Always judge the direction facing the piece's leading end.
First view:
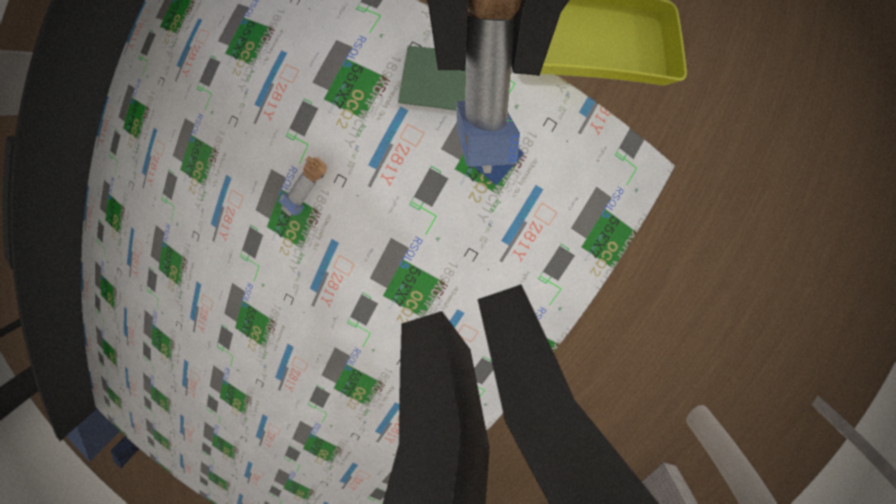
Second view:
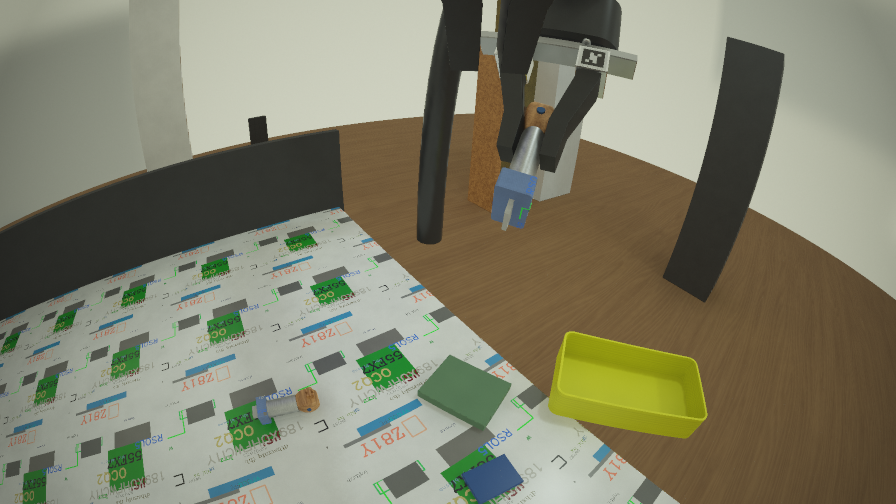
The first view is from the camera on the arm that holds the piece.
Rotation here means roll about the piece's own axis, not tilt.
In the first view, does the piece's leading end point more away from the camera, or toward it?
Away

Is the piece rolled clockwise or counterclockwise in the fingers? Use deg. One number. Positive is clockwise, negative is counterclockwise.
7.7
